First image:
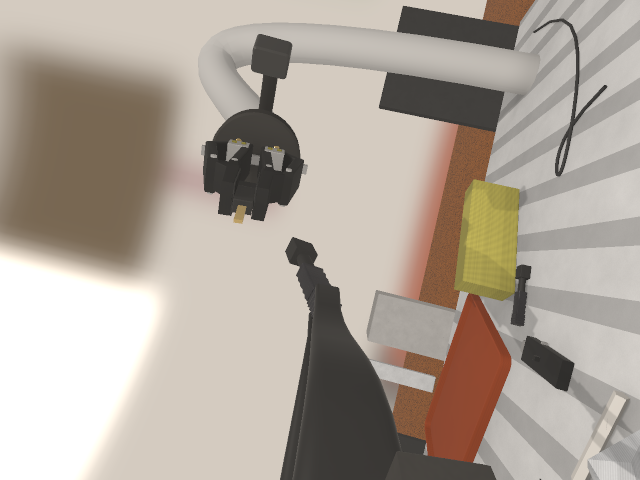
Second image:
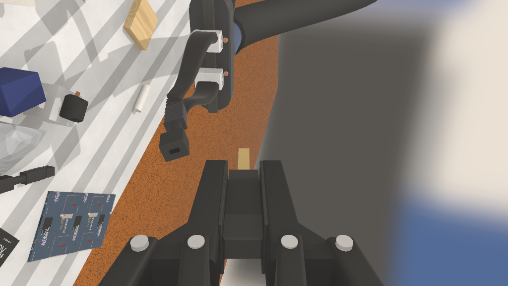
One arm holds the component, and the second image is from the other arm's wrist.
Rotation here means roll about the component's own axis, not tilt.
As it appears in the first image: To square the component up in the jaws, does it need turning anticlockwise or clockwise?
Anticlockwise
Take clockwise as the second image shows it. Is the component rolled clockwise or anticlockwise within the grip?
Anticlockwise
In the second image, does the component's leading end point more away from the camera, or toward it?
Toward
